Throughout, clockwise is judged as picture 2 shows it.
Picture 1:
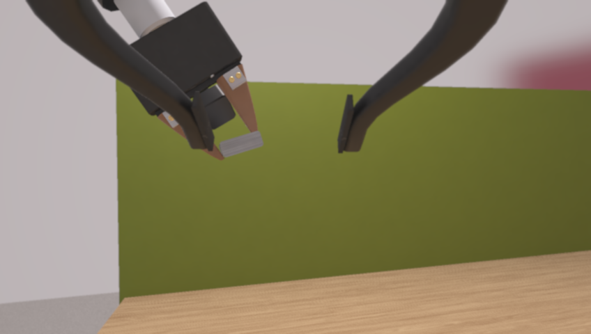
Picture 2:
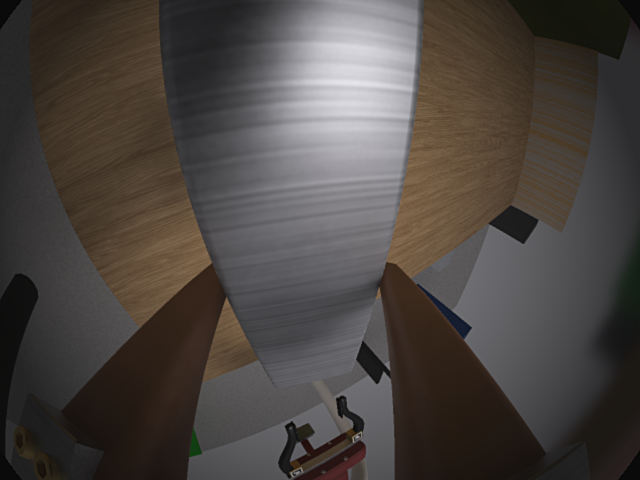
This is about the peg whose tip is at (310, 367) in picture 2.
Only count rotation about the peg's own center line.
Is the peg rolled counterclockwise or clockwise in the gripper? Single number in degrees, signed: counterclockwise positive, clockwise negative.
17
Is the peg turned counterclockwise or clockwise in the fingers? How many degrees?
17 degrees counterclockwise
